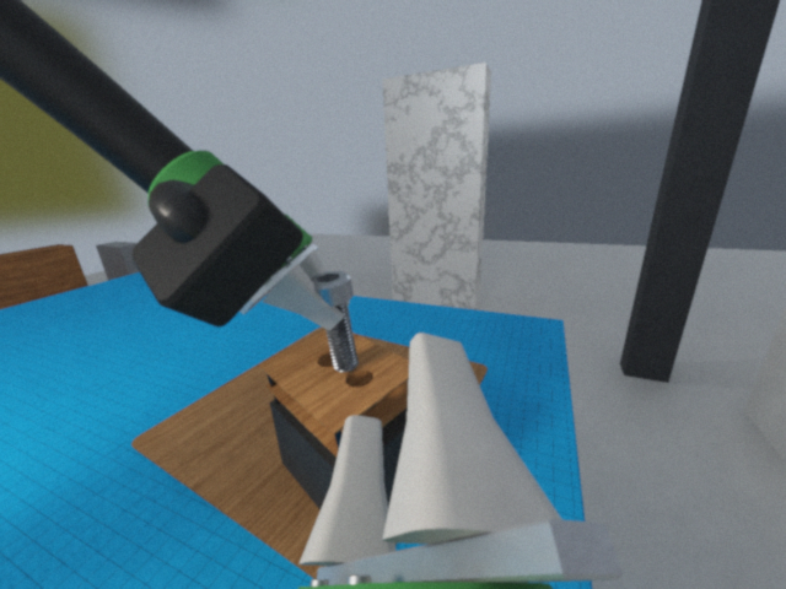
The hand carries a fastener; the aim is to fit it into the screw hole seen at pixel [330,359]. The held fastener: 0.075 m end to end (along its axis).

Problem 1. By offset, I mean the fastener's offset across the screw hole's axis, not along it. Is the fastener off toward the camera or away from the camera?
toward the camera

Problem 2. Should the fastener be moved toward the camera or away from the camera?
away from the camera

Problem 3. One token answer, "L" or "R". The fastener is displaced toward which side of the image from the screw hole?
R
